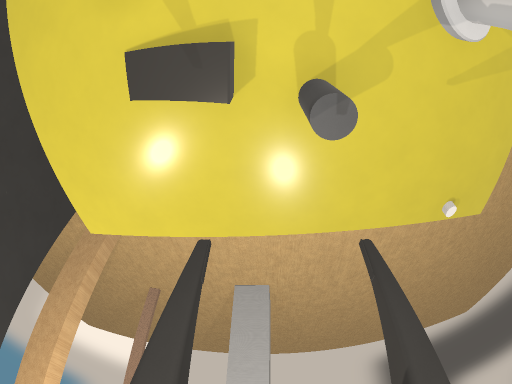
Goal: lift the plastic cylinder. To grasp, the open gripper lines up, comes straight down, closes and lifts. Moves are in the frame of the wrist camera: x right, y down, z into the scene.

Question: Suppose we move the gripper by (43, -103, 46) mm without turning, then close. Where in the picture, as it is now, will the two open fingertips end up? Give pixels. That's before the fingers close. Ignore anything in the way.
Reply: (275, 101) and (376, 109)

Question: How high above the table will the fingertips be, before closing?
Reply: 37 mm

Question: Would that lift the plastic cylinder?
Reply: Yes

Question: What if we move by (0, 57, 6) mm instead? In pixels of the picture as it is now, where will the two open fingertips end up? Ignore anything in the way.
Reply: (216, 319) and (347, 316)

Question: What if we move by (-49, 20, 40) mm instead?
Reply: (163, 252) and (276, 257)

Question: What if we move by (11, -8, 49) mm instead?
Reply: (236, 218) and (347, 219)

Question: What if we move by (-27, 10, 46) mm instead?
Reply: (189, 240) and (302, 243)

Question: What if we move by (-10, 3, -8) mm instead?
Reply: (191, 248) and (349, 250)

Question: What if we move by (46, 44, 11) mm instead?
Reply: (284, 299) and (399, 288)

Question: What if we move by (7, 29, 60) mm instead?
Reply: (233, 259) and (335, 259)

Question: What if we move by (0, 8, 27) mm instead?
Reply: (218, 244) and (343, 244)
